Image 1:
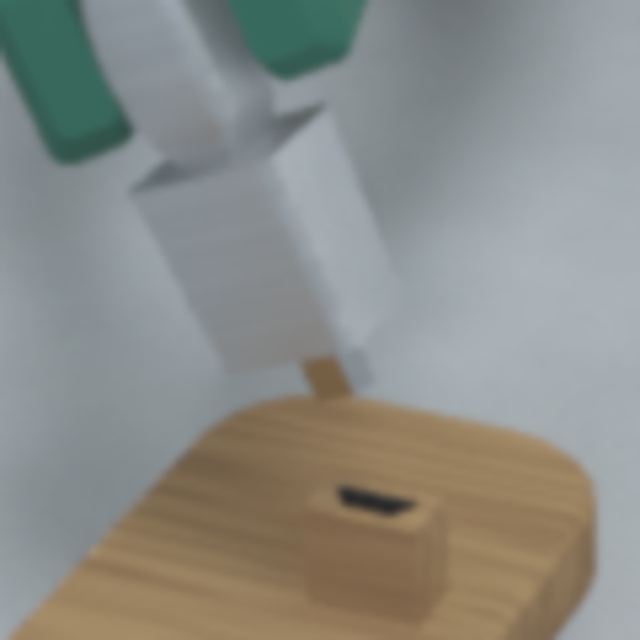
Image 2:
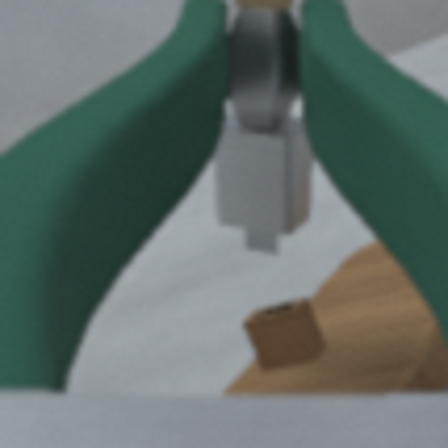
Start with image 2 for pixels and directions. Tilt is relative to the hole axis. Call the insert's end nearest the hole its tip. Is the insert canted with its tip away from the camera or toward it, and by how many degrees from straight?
Tip away from the camera, 12°

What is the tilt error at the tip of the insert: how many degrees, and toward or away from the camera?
12° away from the camera

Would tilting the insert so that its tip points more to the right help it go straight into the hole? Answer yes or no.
yes

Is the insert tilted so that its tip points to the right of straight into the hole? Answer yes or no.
no

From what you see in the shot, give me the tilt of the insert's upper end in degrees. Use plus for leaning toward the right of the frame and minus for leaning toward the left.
20°

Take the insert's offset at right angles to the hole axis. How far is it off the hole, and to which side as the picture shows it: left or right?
1.8 mm to the right
